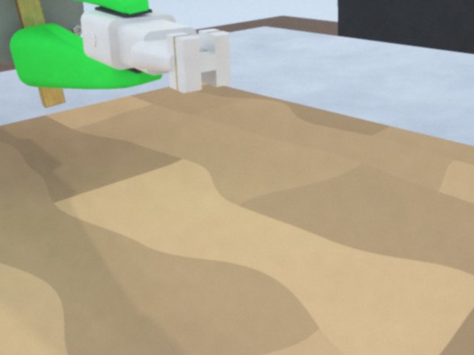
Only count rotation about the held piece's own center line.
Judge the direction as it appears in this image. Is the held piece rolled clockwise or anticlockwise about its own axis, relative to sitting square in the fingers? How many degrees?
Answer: 7° clockwise
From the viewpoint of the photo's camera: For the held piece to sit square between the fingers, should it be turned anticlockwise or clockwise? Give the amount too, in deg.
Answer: 7° anticlockwise
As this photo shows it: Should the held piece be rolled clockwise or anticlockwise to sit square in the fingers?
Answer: Anticlockwise
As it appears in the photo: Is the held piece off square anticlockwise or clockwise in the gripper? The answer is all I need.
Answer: Clockwise
